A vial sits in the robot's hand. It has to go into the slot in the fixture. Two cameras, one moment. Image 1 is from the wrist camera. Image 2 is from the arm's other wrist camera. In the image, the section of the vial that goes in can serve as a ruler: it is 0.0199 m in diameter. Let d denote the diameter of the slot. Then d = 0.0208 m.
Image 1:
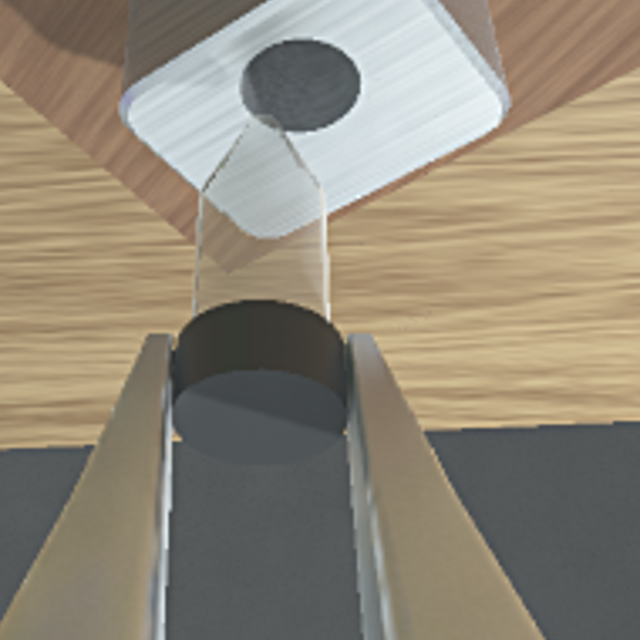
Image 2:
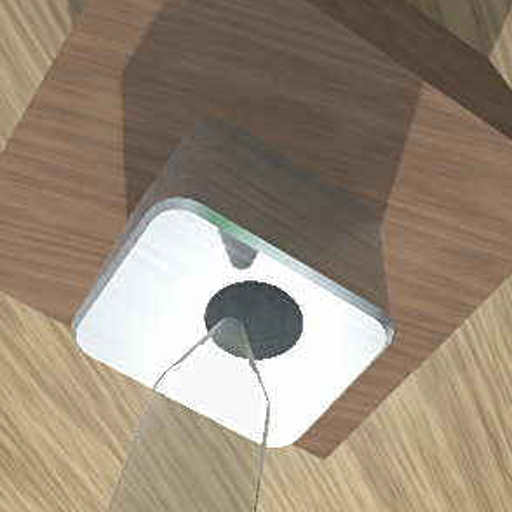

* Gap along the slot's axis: 0.80 cm
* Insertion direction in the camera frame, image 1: [0.00, -0.74, 0.68]
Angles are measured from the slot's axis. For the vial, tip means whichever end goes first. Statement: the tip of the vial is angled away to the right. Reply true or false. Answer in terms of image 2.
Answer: true
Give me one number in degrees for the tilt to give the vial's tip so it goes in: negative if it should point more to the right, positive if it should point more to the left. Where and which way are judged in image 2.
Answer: +2°
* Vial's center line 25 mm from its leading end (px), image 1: (261, 237)
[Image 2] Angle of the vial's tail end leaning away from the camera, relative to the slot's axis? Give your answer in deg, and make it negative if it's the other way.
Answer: -1
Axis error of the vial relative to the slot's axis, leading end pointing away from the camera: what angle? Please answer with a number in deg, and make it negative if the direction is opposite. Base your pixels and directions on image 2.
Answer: +1
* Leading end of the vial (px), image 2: (230, 328)
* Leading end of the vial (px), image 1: (263, 124)
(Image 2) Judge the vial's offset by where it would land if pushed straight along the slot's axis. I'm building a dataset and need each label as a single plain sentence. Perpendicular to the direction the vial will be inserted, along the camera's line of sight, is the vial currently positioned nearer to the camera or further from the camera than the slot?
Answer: It is positioned nearer to the camera.
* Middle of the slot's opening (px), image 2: (253, 321)
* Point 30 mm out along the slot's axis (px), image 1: (307, 214)
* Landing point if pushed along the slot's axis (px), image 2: (236, 298)
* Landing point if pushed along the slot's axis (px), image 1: (262, 93)
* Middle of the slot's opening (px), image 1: (300, 87)
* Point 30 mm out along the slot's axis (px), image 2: (231, 457)
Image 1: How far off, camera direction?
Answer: 1.0 mm too far from the camera.
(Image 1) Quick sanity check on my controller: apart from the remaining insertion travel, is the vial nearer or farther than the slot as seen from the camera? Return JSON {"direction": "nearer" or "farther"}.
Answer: {"direction": "farther"}
